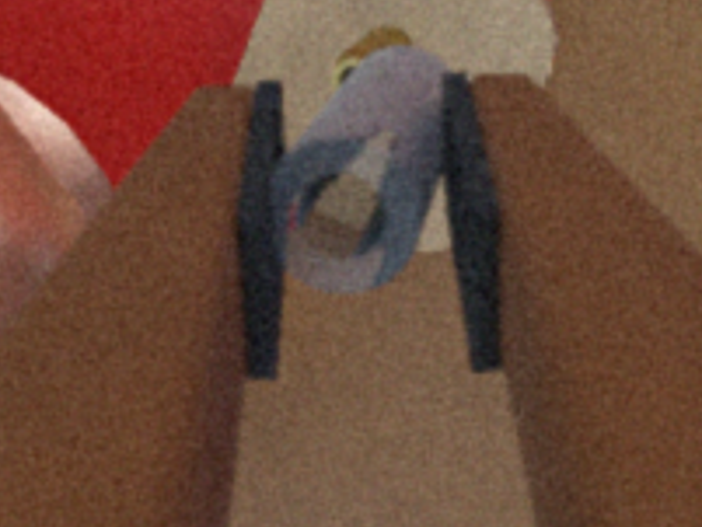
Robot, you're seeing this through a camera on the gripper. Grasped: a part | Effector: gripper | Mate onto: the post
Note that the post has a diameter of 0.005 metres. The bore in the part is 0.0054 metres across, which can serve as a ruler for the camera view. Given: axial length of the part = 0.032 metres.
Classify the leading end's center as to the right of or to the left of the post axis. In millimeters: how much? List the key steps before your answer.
Leading end at (403, 104), post at (353, 80)
Gap along the axis ≈ 8.7 mm
Pushed straight on, it lands at (421, 84)
Its miss has a component of 68.1 px right
Scale that way ≈ 11.68 px/mm
Offset = 68.1 / 11.68 = 5.8 mm
Answer: Right, 5.8 mm
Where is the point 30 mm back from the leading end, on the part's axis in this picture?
(346, 206)
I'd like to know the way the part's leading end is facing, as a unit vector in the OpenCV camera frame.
[0.17, -0.21, 0.96]
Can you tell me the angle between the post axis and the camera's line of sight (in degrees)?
16 degrees
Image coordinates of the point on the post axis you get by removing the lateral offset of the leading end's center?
(330, 100)
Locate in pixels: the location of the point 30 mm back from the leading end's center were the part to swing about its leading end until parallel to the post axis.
(314, 199)
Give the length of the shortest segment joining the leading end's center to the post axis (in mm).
5.8 mm
